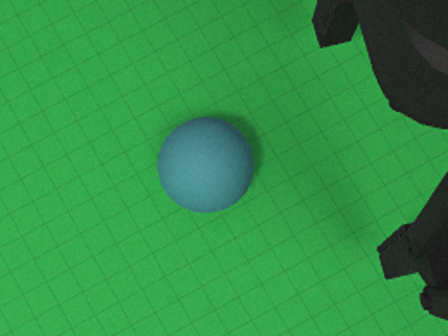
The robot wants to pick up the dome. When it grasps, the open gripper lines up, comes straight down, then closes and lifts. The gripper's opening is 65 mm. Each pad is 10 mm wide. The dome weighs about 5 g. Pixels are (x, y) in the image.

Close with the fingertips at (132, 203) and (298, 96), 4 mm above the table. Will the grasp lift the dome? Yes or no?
Yes
